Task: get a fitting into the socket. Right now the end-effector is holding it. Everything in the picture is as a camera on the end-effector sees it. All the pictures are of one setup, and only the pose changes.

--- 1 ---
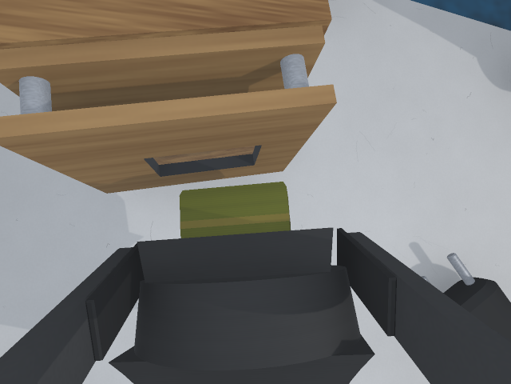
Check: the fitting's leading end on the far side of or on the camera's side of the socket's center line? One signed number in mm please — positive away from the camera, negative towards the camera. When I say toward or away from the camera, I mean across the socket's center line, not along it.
3
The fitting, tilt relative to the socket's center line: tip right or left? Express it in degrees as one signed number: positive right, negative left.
4.6
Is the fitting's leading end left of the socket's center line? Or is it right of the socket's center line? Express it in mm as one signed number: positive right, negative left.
8

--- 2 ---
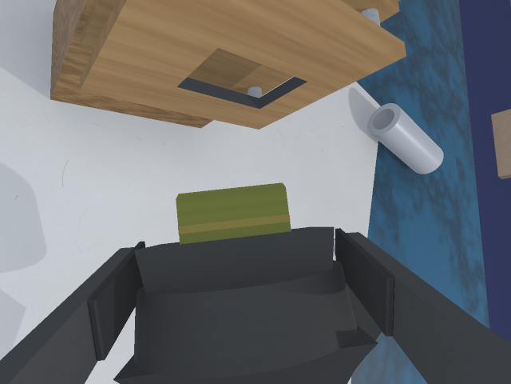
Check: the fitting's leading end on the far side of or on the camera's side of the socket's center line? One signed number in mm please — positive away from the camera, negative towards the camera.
7
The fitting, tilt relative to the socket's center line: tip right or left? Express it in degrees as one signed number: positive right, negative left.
-2.8
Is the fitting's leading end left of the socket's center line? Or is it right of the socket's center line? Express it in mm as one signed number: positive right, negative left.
-5

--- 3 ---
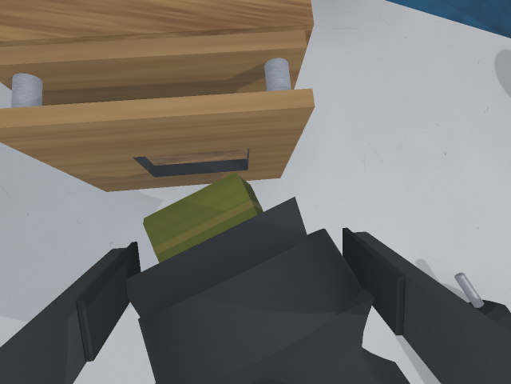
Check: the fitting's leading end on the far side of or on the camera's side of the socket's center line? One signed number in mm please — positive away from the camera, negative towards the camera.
2
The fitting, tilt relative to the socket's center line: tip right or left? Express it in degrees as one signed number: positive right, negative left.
-20.3
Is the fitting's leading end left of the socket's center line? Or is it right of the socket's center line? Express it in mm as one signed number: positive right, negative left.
0

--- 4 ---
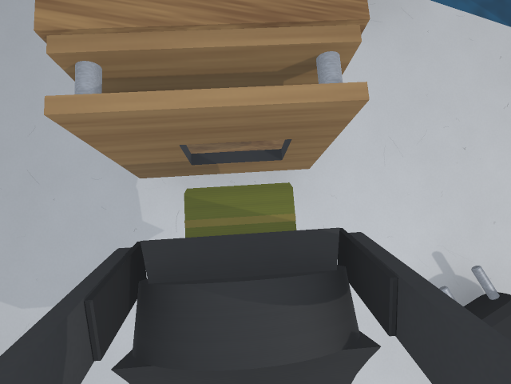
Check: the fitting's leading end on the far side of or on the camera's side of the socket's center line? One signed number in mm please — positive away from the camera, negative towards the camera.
0
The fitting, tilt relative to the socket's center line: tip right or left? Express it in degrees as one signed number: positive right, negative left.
0.0
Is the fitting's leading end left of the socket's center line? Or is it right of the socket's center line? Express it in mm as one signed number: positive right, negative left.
0

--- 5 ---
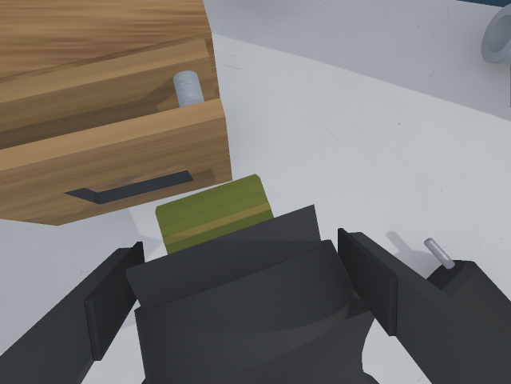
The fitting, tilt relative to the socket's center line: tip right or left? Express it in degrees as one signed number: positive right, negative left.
-3.8
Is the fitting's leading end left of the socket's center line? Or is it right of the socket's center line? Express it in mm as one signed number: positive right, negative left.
19

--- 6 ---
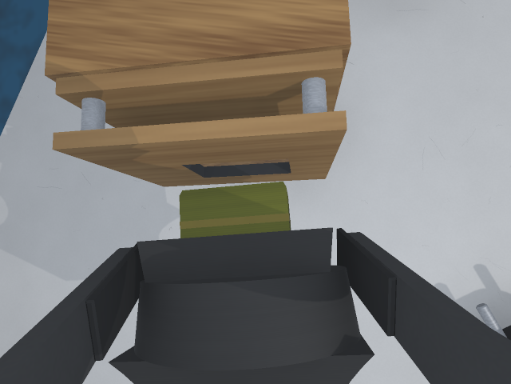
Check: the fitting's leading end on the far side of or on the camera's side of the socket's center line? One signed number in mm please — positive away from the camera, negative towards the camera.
-4
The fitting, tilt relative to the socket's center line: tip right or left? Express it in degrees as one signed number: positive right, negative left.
-2.2
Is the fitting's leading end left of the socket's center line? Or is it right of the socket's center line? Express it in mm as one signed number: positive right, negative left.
-1

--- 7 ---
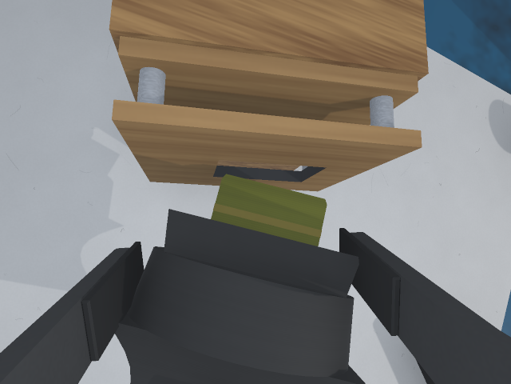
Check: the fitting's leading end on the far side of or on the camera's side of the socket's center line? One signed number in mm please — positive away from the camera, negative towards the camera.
-1
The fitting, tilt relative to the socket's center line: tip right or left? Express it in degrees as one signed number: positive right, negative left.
12.7
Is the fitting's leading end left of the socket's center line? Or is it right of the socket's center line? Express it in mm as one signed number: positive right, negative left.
2

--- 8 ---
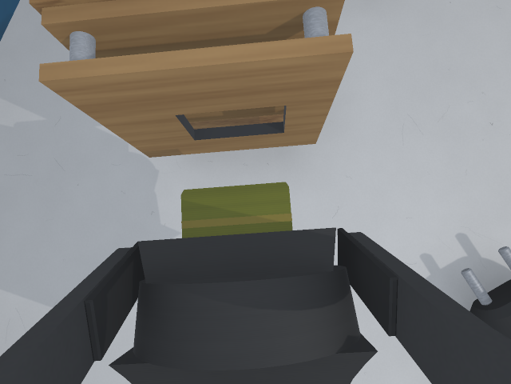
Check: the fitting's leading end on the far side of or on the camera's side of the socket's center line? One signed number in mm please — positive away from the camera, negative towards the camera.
1
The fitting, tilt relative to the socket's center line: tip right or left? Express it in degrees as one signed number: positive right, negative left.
0.0
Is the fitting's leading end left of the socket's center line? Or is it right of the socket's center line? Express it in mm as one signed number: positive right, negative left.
0
